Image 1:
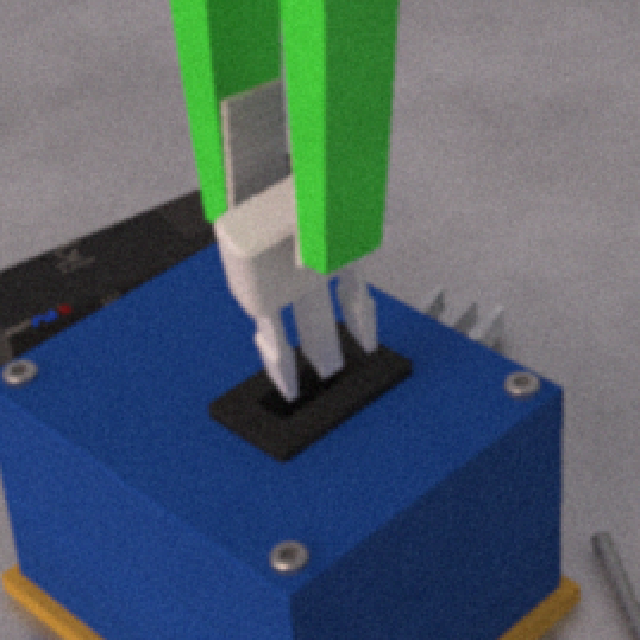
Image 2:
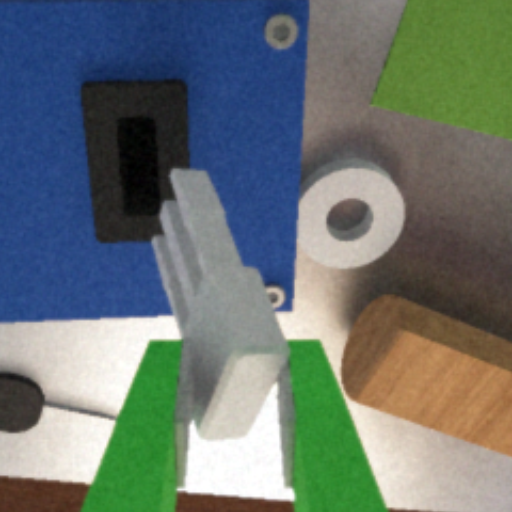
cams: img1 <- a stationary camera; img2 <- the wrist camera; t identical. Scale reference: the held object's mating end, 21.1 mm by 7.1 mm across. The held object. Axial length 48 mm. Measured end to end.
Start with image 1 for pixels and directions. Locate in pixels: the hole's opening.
[311, 382]
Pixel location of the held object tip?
[323, 360]
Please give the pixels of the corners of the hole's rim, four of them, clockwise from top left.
[253, 402], [337, 346], [367, 363], [283, 420]
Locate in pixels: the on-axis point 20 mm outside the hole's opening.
[304, 297]
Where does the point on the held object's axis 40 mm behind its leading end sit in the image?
[296, 229]
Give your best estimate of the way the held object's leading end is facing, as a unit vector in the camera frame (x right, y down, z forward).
[0.09, 0.61, 0.78]
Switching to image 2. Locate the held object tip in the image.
[178, 208]
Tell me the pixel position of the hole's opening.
[139, 168]
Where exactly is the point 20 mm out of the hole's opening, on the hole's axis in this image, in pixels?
[136, 210]
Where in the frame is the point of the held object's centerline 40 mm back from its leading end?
[230, 362]
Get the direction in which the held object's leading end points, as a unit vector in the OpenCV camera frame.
[-0.26, -0.74, 0.62]
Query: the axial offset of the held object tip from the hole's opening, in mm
12 mm
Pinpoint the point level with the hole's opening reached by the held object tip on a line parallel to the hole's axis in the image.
[177, 183]
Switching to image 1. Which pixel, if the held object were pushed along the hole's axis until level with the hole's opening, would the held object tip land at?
[326, 410]
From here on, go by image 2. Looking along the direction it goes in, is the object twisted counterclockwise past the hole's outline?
No.
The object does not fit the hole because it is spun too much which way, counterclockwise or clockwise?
clockwise
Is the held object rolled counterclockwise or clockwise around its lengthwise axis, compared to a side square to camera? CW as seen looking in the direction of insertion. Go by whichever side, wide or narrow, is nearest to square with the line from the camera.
clockwise
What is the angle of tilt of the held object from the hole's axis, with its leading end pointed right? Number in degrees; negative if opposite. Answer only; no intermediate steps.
-12
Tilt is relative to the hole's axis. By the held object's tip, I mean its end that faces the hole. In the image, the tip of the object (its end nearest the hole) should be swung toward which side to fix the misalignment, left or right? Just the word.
right
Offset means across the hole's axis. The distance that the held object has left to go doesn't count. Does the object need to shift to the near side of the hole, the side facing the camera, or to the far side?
near
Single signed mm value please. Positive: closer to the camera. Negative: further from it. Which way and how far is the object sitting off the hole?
-3
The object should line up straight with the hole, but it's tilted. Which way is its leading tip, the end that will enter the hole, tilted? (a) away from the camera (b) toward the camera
b
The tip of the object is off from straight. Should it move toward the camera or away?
away
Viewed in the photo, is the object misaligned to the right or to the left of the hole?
Right
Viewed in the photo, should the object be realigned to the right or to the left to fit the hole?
Left
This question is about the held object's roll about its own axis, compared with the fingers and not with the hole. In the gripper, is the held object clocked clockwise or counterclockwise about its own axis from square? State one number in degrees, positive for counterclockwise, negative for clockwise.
-17
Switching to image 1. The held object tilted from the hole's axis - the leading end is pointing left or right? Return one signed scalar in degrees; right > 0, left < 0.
4
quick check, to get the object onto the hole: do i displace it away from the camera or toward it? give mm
away from the camera, 8 mm
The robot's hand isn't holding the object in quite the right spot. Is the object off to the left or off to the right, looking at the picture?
It's off to the right.
